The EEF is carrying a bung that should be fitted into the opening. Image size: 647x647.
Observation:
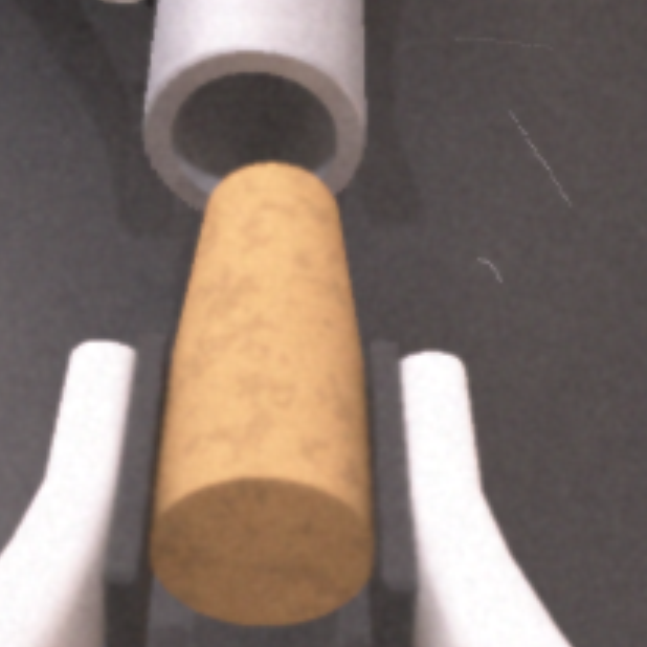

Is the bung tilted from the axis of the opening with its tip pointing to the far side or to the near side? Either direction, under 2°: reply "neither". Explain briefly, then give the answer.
Tip at x=272, y=219
30 mm back along its center line: x=265, y=445
If it were straight, that would be at x=263, y=464
The difference has a component of 18.0 px to the near side
At about 7.97 px/mm, that's 18.0 / 7.97 = 2.3 mm
Its back end leans asin(2.3 / 30) = 4° that way, so its tip points to the far side
=> far side
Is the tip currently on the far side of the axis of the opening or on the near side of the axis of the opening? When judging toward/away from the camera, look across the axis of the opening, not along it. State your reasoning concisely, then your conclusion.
Tip at x=272, y=219, opening at x=254, y=141
Gap along the axis ≈ 10.5 mm
Pushed straight in, it lands at x=274, y=148
Its miss has a component of 5.9 px to the far side
Scale that way ≈ 8.16 px/mm
Offset = 5.9 / 8.16 = 0.7 mm
=> far side
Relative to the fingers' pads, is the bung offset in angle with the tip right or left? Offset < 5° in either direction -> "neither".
neither
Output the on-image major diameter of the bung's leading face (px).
132 px
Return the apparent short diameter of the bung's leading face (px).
107 px
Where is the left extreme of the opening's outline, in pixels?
x=170, y=137
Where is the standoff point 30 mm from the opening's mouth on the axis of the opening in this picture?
x=243, y=364
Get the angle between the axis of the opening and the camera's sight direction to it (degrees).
38°
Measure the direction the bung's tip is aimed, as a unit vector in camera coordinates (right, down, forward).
[0.02, -0.72, 0.69]
